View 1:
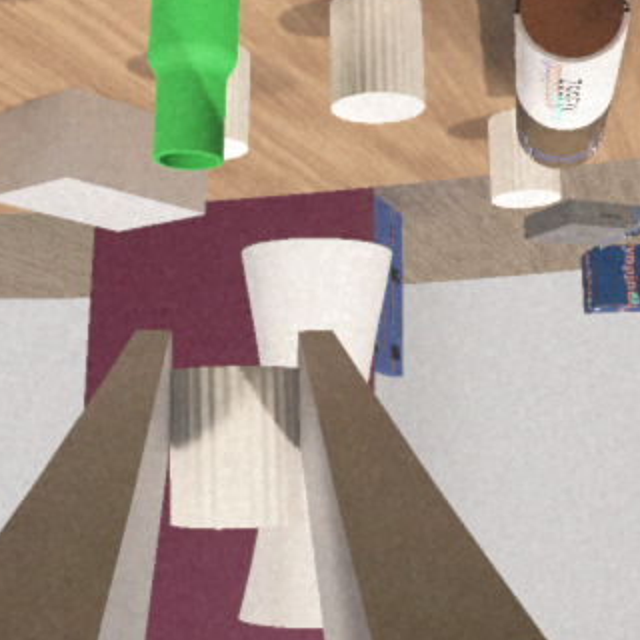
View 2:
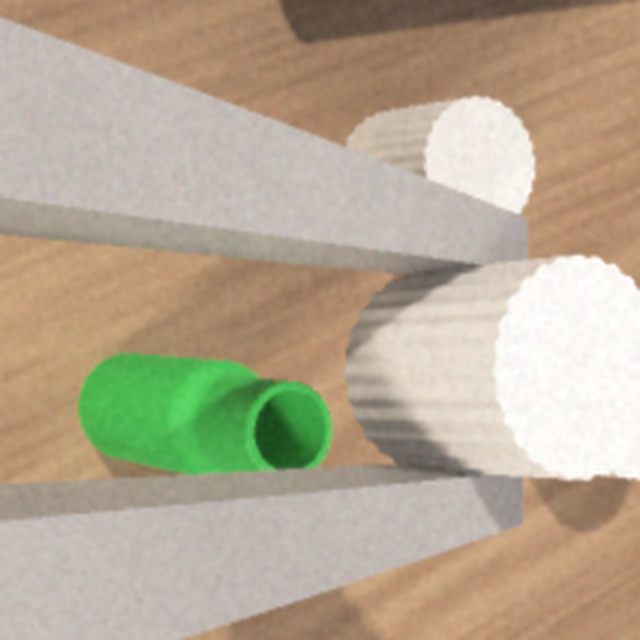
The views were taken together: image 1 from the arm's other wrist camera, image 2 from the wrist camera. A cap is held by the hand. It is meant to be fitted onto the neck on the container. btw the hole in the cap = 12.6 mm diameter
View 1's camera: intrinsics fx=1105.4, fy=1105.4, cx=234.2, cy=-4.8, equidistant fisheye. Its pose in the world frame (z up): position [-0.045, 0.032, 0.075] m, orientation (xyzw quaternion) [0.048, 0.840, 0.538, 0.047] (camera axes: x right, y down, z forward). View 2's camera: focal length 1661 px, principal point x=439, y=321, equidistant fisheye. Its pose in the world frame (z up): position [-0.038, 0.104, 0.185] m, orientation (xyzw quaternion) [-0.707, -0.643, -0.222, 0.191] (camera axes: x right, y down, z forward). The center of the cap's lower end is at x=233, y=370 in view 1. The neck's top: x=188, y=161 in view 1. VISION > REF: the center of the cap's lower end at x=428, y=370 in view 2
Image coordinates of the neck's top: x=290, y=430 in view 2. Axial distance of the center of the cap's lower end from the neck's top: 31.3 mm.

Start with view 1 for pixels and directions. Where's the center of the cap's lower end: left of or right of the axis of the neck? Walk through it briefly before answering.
Leading end at x=233, y=370, neck at x=188, y=161
Gap along the axis ≈ 31.3 mm
Pushed straight on, it lands at x=239, y=156
Its miss has a component of 51.6 px right
Scale that way ≈ 6.79 px/mm
Offset = 51.6 / 6.79 = 7.6 mm
Answer: right
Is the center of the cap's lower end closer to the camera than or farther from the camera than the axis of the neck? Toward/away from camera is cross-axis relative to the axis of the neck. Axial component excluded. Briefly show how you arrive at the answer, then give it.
View 1: leading end at x=233, y=370, neck at x=188, y=161
View 2: leading end at x=428, y=370, neck at x=290, y=430
Let g be the gap along the axis, d the offset away from view 1's camera, and s the offset to the right in view 1
s ≈ 7.6 mm
In view 1 it looks 29.1 mm out along the axis: 0.96 g + 0.28 d - 0.01 s = 29.1
In view 2 it looks 11.5 mm out along the axis: 0.49 g + 0.87 d - 0.09 s = 11.5
Solving: g = 31.5 mm, d = -3.7 mm
Answer: closer
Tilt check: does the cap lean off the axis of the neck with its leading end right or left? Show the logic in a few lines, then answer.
Leading end at x=233, y=370
20 mm back along its center line: x=237, y=512
If it were straight, that would be at x=229, y=512
The difference has a component of 7.8 px right
At about 7.37 px/mm, that's 7.8 / 7.37 = 1.1 mm
Its back end leans asin(1.1 / 20) = 3° that way, so its leading end points left
Answer: left
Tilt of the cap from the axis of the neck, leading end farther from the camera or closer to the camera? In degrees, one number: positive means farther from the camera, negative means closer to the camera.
-1
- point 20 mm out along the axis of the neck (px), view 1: x=182, y=293
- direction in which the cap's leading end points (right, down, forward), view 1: [-0.02, -0.92, 0.39]
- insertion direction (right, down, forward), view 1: [0.03, -0.91, 0.42]
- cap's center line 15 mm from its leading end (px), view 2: x=532, y=368
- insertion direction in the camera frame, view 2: [-0.56, -0.02, 0.83]
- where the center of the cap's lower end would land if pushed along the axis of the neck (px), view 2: x=265, y=358
